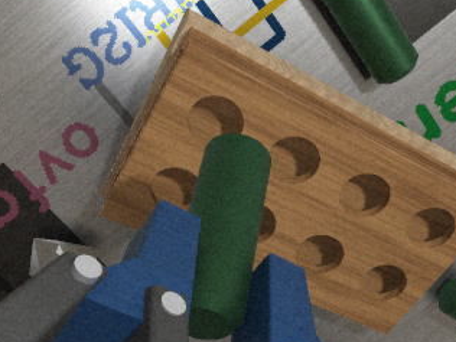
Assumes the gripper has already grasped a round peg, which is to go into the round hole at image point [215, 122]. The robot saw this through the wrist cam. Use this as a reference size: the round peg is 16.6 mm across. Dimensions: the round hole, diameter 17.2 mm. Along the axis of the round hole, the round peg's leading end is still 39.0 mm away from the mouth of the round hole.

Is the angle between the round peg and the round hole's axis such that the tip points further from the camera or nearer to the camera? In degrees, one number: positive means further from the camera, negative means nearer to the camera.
-17
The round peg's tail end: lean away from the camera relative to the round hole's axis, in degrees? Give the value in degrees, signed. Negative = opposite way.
17
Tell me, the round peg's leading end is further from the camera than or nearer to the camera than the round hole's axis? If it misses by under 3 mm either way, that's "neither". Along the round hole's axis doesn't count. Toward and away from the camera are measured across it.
Nearer
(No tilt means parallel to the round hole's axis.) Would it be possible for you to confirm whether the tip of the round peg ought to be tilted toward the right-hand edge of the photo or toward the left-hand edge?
It ought to be tilted toward the left-hand edge.
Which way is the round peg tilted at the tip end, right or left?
Right
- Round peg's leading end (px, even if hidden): (239, 152)
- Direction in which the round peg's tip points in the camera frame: [0.13, -0.78, 0.62]
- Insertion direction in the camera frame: [-0.05, -0.58, 0.81]
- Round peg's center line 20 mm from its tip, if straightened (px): (239, 196)
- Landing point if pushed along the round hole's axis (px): (238, 89)
